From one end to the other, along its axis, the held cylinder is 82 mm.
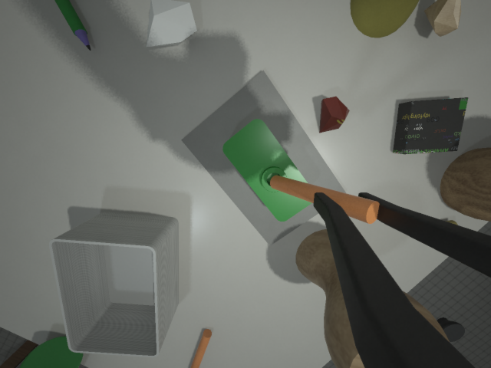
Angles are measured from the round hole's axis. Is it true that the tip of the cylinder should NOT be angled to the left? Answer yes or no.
yes
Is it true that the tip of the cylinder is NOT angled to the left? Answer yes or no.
no
